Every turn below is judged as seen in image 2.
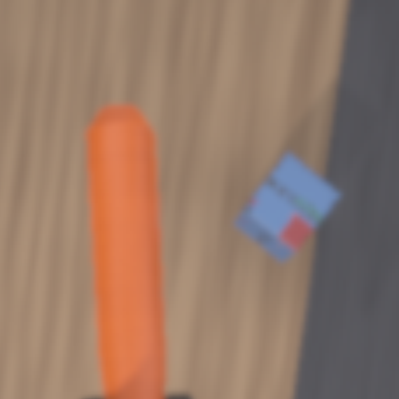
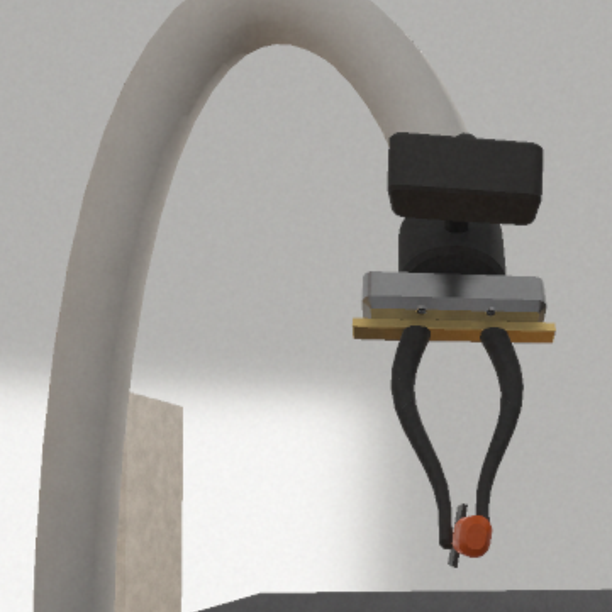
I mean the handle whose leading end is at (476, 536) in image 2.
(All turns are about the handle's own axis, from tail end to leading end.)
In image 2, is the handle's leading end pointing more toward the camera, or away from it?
toward

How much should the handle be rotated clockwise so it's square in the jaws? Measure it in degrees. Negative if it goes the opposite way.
-10
